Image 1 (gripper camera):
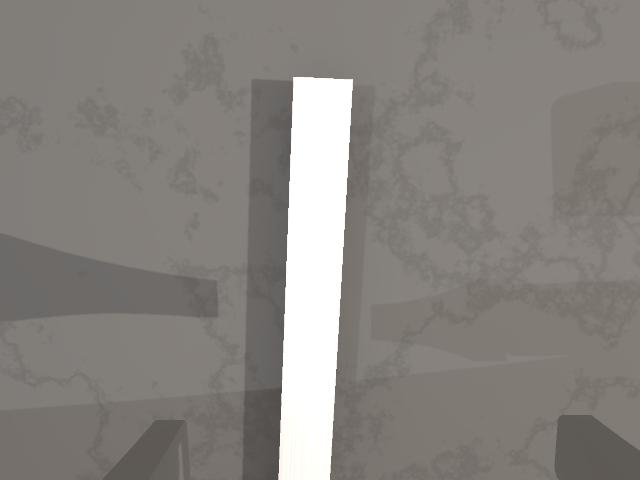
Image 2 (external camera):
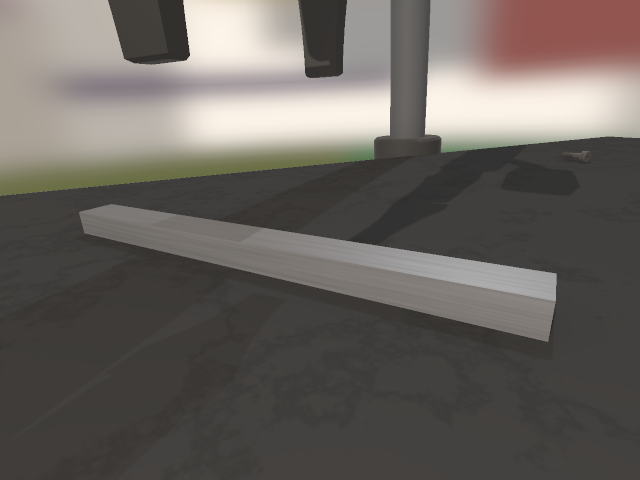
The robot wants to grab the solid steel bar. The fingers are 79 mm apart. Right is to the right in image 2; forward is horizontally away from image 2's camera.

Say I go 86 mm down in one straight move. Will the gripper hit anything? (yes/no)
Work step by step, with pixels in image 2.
Path of the gripper's tip: [264, 71] to [284, 305]
Height above the table: 77 mm to -9 mm
After 78 mm, a finger hits the table at [342, 250].
Answer: yes
